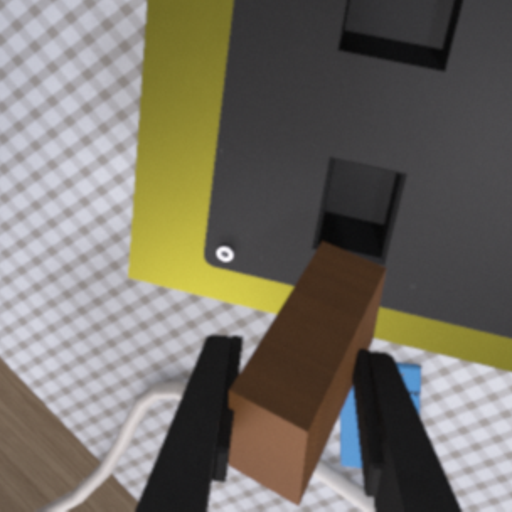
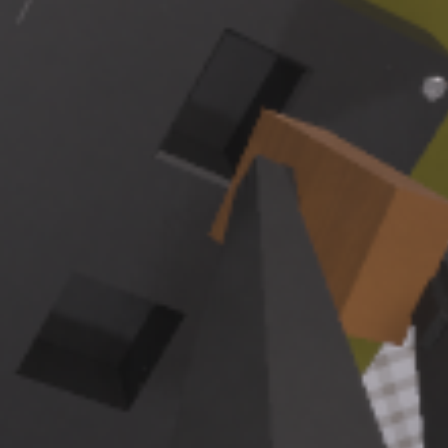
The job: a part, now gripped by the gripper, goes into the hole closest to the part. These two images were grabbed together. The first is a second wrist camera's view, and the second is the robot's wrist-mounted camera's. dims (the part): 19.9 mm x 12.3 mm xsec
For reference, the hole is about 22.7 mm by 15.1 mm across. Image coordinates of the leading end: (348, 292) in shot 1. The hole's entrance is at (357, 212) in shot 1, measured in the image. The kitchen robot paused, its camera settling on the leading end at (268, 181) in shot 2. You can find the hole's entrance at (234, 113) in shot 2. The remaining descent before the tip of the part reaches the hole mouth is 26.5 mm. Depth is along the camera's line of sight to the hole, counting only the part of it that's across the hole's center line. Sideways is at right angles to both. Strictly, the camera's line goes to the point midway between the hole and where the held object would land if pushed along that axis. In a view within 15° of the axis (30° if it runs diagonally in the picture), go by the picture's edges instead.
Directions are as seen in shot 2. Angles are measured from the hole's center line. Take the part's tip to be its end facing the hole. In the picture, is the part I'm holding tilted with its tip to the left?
Yes
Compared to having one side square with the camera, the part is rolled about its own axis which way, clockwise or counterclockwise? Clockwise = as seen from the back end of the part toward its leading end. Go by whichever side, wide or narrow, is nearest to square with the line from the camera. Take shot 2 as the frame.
Counterclockwise
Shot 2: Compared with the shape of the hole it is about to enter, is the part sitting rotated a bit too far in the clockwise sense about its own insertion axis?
No
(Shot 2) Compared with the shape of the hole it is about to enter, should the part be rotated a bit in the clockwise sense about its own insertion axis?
Yes
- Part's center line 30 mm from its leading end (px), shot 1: (271, 438)
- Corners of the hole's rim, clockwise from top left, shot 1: (333, 161), (401, 176), (381, 261), (316, 246)
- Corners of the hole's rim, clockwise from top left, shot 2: (228, 35), (307, 72), (239, 186), (161, 153)
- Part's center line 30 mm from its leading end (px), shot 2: (391, 263)
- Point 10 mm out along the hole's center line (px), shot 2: (246, 137)
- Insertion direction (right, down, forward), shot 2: [-0.21, -0.42, 0.88]
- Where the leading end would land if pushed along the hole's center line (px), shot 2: (232, 112)
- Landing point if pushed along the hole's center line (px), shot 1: (359, 212)
